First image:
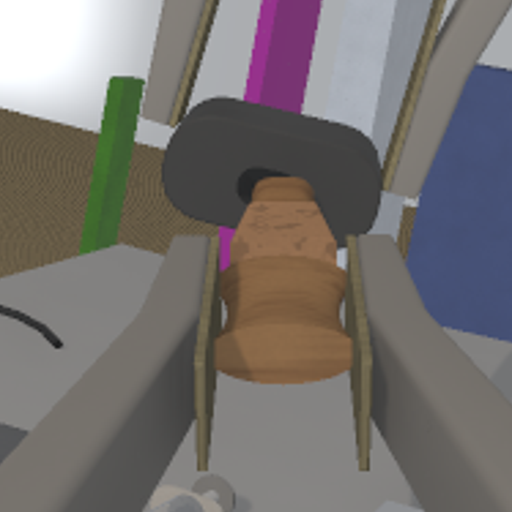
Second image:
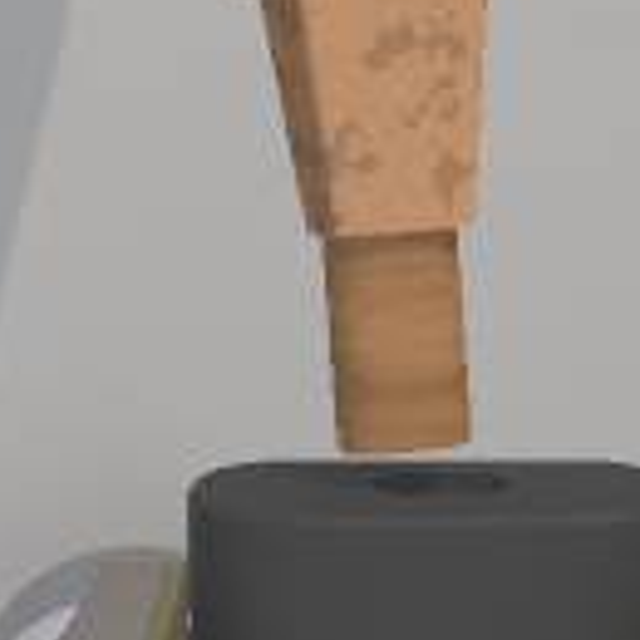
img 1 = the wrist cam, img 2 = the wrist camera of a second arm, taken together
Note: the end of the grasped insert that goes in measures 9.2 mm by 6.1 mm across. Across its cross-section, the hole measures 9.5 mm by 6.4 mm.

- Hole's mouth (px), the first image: (267,189)
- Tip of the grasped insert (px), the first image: (283,195)
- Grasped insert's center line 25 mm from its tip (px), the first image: (283,261)
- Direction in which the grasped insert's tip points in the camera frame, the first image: [0.03, -0.16, 0.99]
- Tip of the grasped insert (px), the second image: (405,446)
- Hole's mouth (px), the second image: (440,483)
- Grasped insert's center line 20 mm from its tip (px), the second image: (383,152)
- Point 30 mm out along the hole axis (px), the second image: (445,44)
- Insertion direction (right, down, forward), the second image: [-0.01, 1.00, 0.06]
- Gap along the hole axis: 2.7 mm
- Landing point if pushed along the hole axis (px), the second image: (404,485)
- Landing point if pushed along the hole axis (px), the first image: (284,190)

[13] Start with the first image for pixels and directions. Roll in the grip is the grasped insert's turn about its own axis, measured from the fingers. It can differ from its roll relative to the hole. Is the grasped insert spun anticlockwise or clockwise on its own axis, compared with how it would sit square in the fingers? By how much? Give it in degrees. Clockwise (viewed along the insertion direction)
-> 0 degrees

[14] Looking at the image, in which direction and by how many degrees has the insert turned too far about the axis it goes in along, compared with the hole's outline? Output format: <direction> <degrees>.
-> counterclockwise 13

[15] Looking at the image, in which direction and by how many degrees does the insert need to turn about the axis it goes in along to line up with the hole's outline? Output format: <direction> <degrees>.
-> clockwise 13

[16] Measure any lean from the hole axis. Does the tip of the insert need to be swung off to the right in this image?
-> Yes.

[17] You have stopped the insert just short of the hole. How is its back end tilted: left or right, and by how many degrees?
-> Right, 4°

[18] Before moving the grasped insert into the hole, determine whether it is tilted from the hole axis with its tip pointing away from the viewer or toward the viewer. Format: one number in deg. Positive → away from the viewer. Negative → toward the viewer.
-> -5

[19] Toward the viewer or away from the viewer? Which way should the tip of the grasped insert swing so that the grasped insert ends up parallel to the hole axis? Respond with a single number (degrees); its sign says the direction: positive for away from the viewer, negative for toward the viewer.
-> 5
